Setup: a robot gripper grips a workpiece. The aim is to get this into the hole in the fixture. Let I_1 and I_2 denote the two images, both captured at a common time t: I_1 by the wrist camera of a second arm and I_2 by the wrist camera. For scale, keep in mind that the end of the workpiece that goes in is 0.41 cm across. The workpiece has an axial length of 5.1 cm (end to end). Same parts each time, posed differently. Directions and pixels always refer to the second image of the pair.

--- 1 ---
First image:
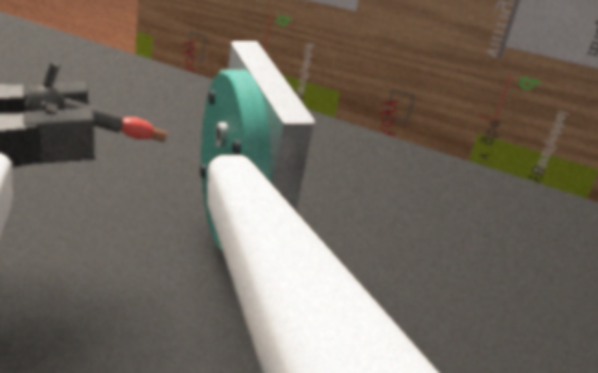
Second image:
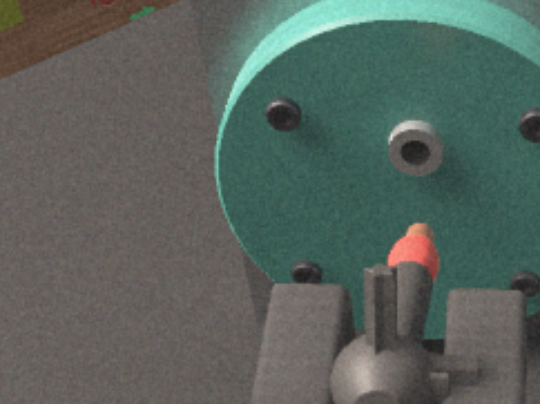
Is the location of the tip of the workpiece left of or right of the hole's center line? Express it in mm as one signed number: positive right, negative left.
2.6

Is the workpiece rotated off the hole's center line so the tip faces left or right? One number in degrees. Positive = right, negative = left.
2.6

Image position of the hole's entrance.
(415, 153)

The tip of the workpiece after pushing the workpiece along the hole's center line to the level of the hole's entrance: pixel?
(431, 151)

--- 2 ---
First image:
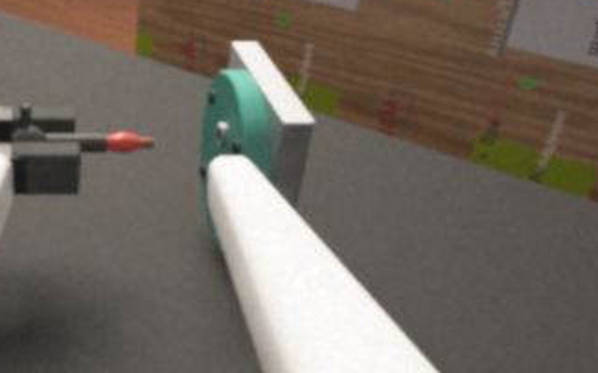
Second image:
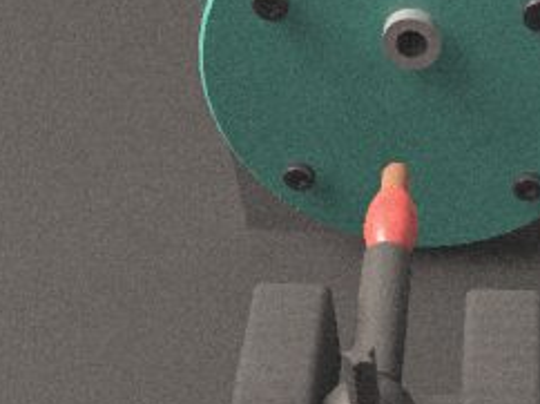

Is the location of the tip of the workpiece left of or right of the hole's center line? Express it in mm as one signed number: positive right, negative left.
0.5

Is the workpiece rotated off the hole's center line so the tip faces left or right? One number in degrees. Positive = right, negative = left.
-1.1

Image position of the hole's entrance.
(411, 44)

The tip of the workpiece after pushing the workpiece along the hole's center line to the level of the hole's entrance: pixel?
(412, 64)

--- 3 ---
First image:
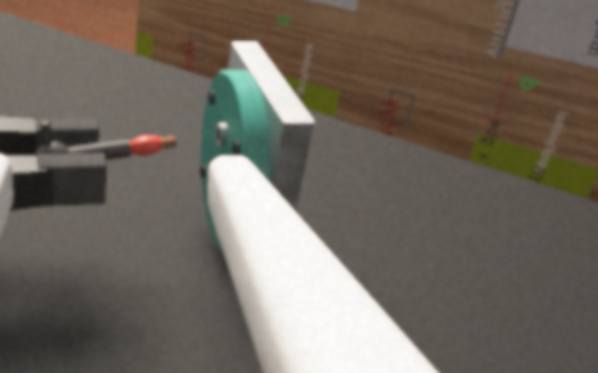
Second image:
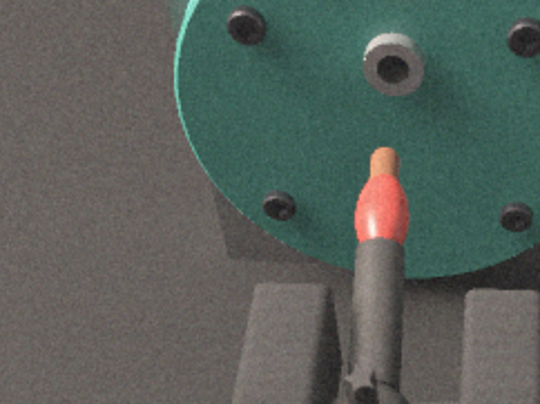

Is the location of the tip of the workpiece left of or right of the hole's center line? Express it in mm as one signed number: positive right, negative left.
0.9

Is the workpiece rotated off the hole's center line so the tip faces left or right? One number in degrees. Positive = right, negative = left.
-4.6

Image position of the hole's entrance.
(393, 70)

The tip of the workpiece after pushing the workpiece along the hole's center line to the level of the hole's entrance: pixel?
(397, 85)

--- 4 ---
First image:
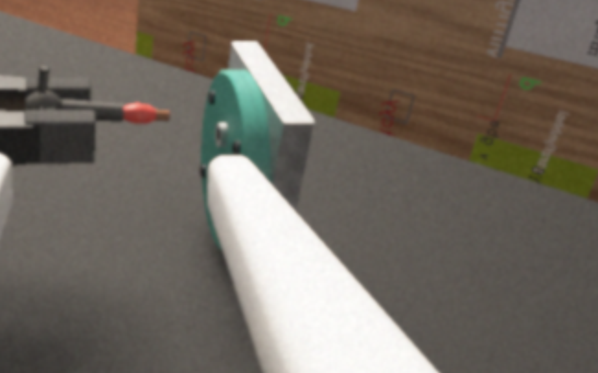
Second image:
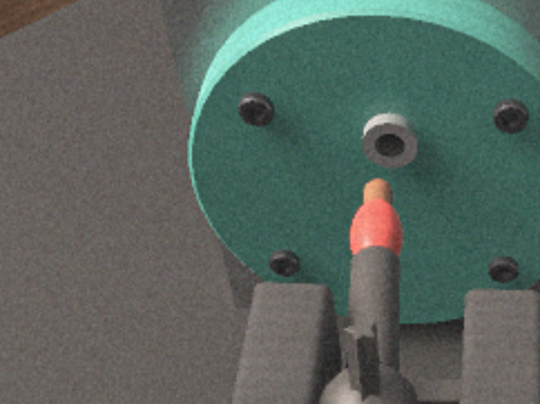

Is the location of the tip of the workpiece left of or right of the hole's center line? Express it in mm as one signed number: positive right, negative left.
-1.0

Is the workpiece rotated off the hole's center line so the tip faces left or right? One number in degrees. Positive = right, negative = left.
-2.9

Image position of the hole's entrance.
(390, 146)

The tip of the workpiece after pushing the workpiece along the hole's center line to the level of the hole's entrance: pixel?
(388, 105)

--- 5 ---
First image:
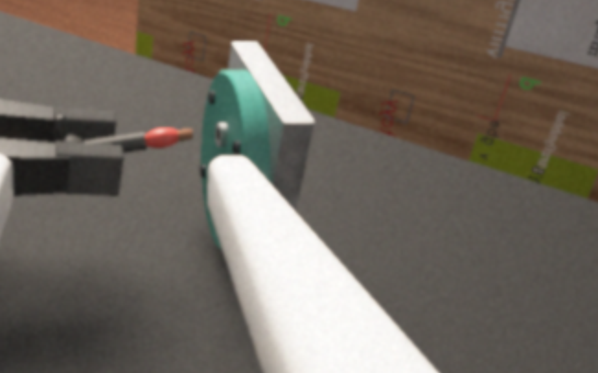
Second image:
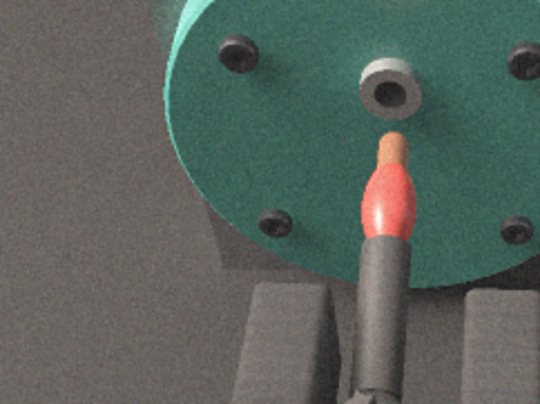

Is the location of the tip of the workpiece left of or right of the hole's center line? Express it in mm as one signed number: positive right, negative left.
1.2

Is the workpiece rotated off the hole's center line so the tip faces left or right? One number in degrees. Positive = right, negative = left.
-1.2

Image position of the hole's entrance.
(390, 95)

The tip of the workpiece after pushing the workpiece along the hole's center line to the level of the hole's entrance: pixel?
(399, 89)
